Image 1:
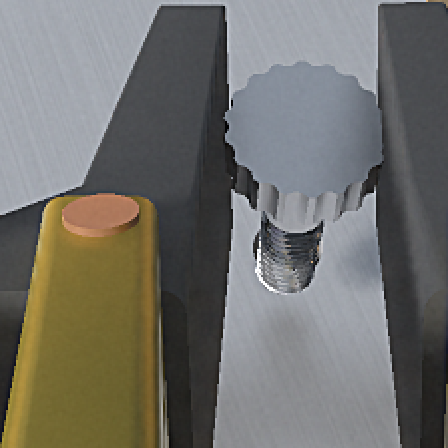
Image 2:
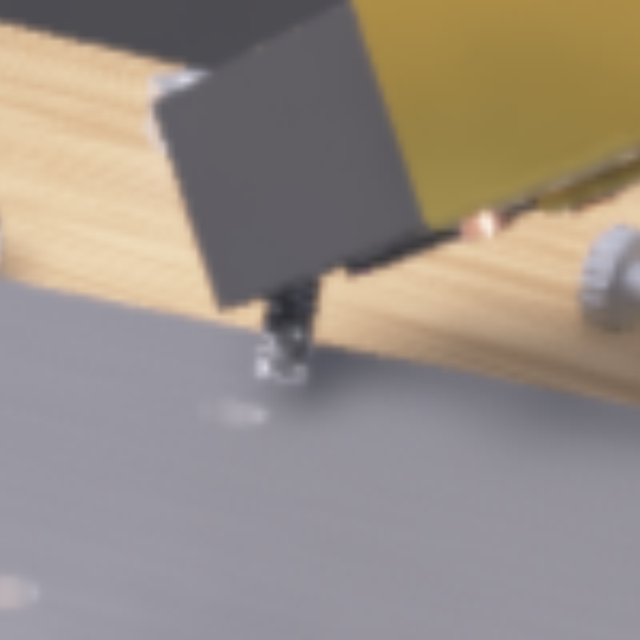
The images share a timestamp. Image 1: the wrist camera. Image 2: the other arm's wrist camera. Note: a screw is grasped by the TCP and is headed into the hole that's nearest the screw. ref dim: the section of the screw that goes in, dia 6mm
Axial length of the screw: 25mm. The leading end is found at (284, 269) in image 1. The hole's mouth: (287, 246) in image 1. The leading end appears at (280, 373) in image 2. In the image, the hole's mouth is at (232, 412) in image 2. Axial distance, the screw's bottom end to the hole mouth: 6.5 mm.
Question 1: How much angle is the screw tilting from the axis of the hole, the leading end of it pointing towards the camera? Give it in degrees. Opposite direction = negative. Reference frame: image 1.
-1
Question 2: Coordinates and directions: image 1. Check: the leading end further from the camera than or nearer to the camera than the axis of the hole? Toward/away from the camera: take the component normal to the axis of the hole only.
nearer
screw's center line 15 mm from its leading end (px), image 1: (297, 188)
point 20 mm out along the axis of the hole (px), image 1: (284, 138)
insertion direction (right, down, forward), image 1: [0.01, 0.59, 0.81]
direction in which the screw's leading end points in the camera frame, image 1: [-0.08, 0.58, 0.81]
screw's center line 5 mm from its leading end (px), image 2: (287, 327)
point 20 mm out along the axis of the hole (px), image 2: (246, 232)
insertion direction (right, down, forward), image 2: [-0.07, 0.93, 0.37]
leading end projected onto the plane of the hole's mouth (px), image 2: (275, 431)
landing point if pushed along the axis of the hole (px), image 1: (285, 301)
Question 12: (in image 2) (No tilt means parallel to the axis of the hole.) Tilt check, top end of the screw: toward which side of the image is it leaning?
Right
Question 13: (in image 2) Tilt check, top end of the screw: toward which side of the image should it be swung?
Left
